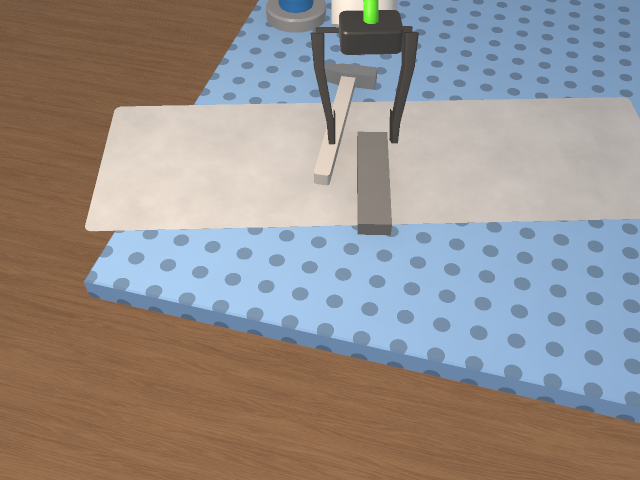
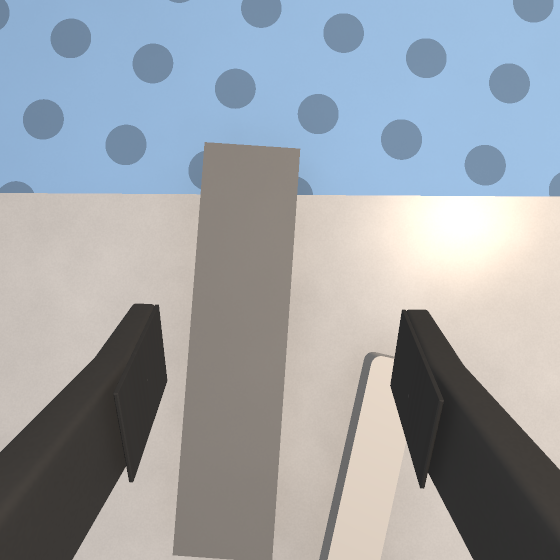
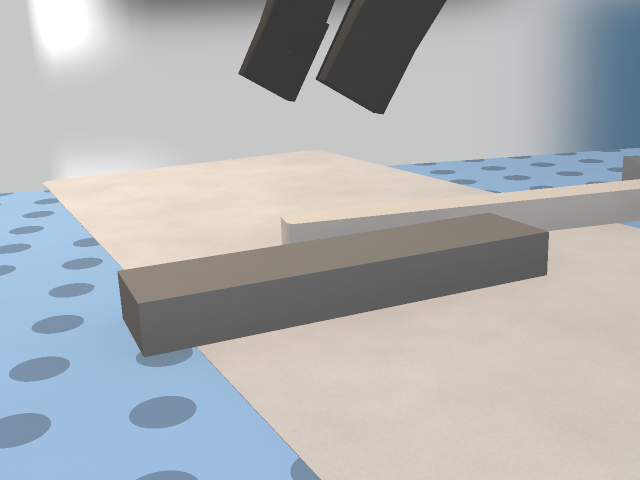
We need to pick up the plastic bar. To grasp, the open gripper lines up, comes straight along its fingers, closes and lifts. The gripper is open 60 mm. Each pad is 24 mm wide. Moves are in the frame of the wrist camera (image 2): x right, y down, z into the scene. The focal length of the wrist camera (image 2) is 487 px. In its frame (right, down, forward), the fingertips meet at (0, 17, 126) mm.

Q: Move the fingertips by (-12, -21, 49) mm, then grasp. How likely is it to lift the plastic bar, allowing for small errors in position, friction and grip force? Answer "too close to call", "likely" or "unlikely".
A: too close to call
